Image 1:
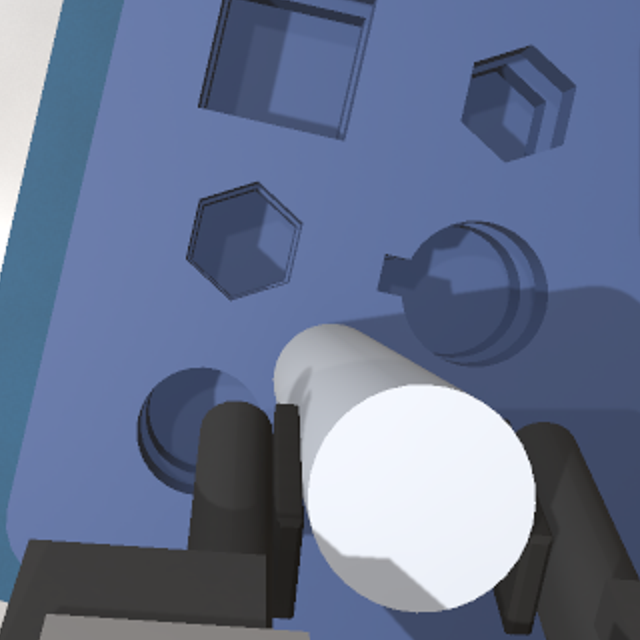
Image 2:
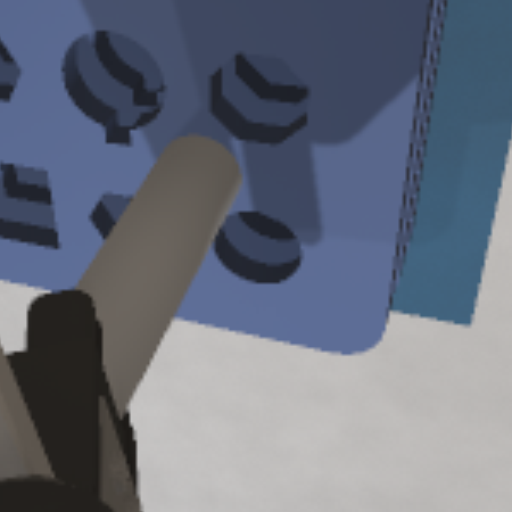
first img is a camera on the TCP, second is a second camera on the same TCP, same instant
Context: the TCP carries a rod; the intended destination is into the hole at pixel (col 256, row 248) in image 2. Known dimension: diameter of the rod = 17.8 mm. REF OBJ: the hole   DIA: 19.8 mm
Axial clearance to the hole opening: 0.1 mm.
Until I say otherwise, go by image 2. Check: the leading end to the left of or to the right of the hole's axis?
left
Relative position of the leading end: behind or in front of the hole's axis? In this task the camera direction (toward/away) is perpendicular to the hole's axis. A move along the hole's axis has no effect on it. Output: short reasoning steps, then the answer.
Leading end at (200, 172), hole at (256, 248)
Gap along the axis ≈ 0.1 mm
Pushed straight in, it lands at (200, 171)
Its miss has a component of 43.9 px toward the viewer
Scale that way ≈ 3.61 px/mm
Offset = 43.9 / 3.61 = 12.2 mm
Answer: in front
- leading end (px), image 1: (331, 381)
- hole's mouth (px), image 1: (200, 431)
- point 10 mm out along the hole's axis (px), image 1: (198, 442)
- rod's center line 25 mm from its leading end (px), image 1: (348, 403)
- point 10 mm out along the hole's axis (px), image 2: (242, 277)
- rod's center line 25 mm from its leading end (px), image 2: (158, 244)
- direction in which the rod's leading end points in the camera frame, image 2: [0.40, -0.62, 0.68]
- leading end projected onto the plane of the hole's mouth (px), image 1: (331, 381)
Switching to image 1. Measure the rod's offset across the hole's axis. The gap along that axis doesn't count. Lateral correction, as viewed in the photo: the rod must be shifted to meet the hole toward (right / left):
Left
